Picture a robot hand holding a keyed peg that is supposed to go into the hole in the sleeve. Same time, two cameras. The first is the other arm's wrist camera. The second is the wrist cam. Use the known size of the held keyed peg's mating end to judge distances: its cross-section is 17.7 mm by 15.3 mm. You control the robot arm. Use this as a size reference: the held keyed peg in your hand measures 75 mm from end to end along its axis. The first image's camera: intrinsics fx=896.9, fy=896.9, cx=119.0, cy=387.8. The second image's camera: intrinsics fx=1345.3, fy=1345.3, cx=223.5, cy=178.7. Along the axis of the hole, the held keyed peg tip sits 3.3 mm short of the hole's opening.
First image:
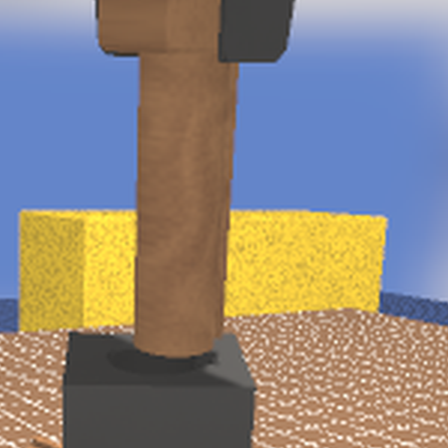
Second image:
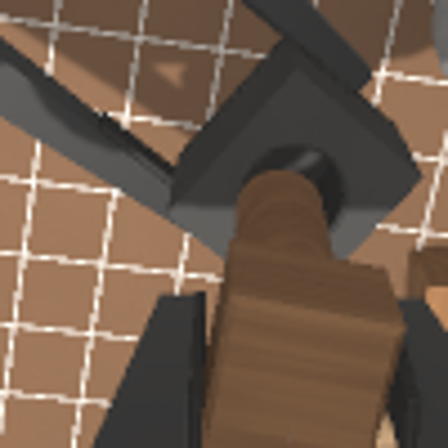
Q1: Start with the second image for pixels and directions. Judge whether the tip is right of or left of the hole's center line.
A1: Left
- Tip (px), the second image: (279, 212)
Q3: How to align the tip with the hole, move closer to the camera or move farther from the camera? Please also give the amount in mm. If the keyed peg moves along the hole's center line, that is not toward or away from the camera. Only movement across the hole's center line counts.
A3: 1.5 mm closer
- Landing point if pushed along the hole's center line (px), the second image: (278, 206)
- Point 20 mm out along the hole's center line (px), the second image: (300, 231)
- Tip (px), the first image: (173, 343)
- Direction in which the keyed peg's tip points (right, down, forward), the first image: [-0.01, 0.93, 0.37]
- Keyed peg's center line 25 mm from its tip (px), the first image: (178, 211)
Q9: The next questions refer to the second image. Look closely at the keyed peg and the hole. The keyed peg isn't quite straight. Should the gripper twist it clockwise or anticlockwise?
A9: clockwise
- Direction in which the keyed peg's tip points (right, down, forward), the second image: [0.01, -0.27, 0.96]
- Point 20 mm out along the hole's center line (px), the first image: (158, 255)
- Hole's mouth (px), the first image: (155, 357)
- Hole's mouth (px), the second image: (294, 196)
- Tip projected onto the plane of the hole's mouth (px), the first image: (172, 359)
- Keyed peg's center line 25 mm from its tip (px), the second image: (284, 259)
